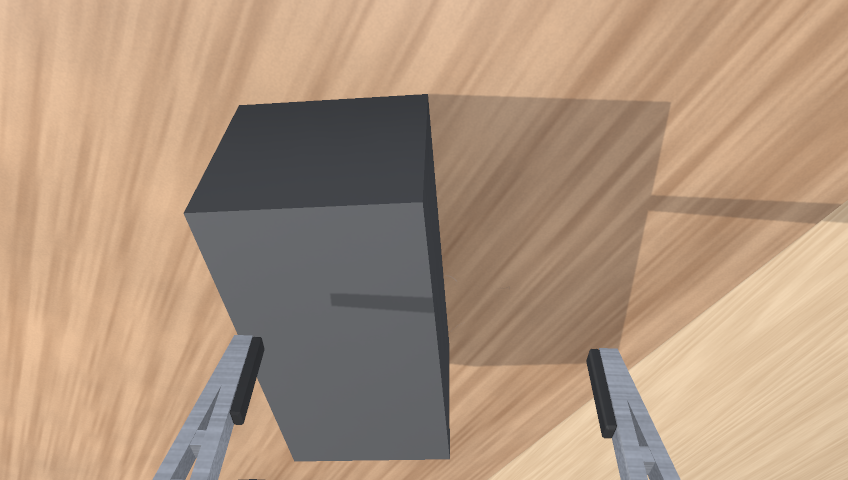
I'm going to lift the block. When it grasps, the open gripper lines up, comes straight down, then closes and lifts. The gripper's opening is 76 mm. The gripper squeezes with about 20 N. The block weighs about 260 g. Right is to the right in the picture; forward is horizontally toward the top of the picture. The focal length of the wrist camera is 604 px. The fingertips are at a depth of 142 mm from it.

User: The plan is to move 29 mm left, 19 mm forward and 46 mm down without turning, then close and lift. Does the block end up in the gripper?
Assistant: Yes

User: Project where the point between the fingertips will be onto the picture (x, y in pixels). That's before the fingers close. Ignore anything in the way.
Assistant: (324, 167)

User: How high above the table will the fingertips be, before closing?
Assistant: 17 mm
